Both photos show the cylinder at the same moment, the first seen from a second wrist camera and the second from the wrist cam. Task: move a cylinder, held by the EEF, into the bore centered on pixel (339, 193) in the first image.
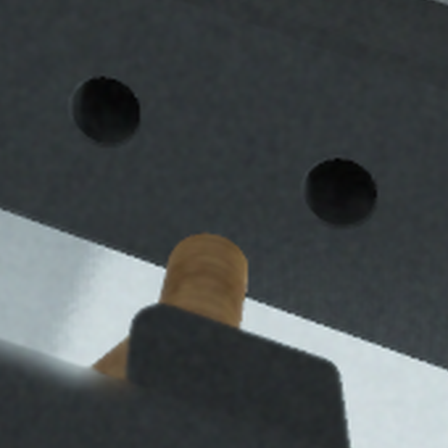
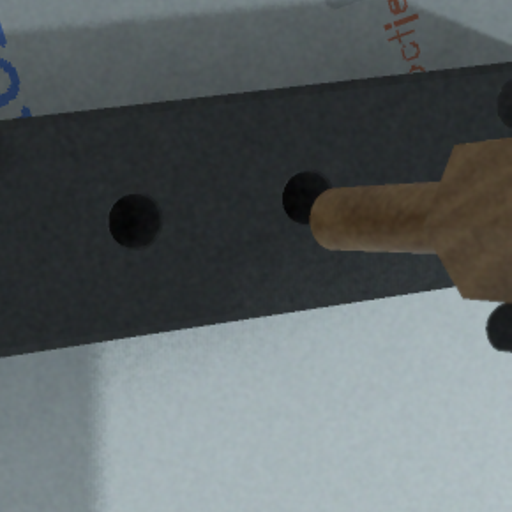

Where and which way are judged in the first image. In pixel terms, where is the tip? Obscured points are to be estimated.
(208, 264)
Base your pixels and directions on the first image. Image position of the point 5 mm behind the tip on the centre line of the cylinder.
(203, 293)
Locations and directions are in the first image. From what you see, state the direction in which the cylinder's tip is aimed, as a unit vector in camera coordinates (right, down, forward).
[0.11, -0.39, 0.92]
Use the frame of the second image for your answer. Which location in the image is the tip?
(330, 219)
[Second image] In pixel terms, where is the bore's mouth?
(307, 197)
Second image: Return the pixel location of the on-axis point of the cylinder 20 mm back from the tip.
(478, 217)
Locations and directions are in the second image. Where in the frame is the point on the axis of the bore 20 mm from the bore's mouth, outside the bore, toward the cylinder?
(405, 192)
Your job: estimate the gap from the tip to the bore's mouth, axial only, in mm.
19.3 mm
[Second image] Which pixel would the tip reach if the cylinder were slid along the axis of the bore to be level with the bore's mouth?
(247, 219)
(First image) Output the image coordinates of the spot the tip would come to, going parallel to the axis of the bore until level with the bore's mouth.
(247, 179)
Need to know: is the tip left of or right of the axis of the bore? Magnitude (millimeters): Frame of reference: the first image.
left, 9.2 mm
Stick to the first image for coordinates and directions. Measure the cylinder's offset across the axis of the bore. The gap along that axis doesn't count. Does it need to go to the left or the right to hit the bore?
right
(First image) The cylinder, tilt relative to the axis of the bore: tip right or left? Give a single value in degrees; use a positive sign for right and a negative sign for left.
-6.7
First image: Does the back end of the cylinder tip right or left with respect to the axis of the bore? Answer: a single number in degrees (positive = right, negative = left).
6.7
